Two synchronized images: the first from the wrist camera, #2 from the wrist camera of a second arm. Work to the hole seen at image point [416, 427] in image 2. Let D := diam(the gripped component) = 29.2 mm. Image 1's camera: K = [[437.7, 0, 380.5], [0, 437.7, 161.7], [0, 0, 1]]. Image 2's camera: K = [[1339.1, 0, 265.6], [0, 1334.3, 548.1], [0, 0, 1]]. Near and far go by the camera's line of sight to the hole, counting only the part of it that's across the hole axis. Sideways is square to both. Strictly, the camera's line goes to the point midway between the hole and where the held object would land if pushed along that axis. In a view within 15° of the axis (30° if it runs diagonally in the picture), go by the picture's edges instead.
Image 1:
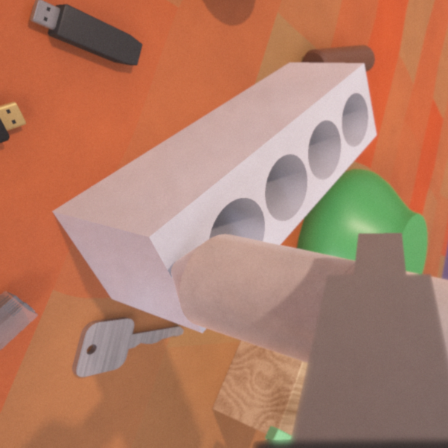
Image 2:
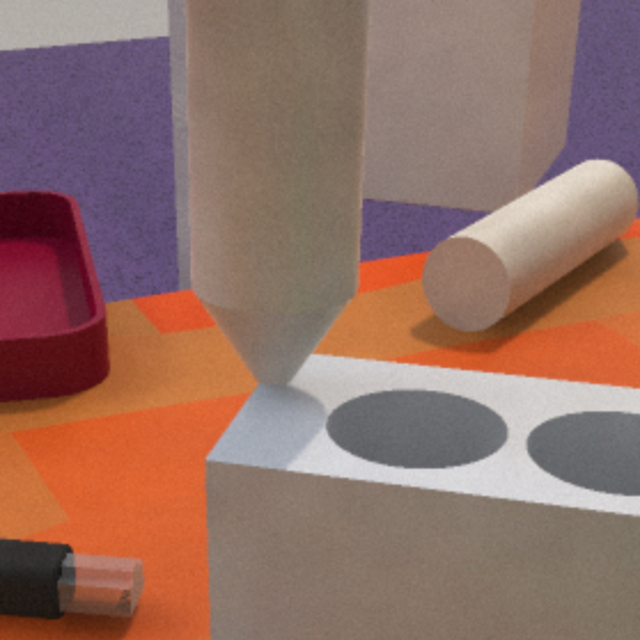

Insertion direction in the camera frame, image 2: [0.00, 0.86, 0.52]
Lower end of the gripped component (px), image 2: (273, 377)
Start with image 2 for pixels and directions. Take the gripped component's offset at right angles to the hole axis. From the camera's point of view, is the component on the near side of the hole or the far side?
The far side.
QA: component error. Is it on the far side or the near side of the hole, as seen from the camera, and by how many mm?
Far side, 15.6 mm
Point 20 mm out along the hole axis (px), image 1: (278, 245)
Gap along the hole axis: 1.7 mm
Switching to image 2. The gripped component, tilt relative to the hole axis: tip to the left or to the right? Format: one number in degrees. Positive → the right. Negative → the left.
-0.6
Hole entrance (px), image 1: (239, 236)
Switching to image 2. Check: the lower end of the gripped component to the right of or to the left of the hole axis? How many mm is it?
Left, 25.3 mm
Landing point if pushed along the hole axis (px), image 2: (273, 386)
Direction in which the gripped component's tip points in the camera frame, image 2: [-0.01, 0.87, 0.50]
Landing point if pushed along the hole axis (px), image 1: (176, 267)
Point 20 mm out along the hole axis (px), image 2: (423, 316)
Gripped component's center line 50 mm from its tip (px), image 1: (299, 301)
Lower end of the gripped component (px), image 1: (179, 268)
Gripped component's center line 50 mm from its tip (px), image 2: (276, 92)
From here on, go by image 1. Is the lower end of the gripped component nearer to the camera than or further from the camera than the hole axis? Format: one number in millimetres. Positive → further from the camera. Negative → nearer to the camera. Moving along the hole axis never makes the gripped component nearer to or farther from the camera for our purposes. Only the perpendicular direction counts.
-24.7
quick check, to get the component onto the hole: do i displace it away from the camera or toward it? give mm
away from the camera, 24.7 mm
